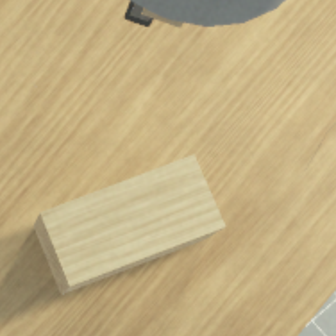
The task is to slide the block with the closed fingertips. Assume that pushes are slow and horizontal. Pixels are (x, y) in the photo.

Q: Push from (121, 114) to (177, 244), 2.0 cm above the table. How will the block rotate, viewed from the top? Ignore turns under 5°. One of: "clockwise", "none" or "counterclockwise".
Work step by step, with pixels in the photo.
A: In the photo, it goes mostly down.
The center of mass is at (126, 226).
The push's line passes right of the center of mass.
Pushing down, right of the center of mass, turns it clockwise.
Answer: clockwise
